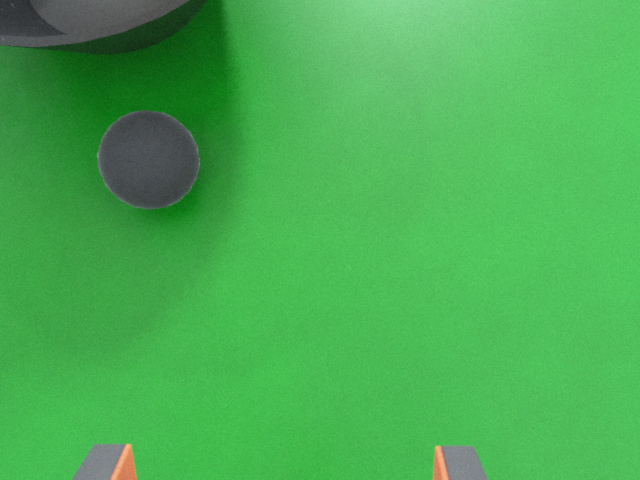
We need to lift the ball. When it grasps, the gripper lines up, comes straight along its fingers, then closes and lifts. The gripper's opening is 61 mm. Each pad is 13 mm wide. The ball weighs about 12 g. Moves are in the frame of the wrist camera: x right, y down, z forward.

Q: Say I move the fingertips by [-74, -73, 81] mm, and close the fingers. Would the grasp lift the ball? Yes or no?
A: No

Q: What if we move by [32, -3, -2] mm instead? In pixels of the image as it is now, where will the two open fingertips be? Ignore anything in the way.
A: [290, 457] and [595, 459]

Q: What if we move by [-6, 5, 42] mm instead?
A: [160, 427] and [382, 428]
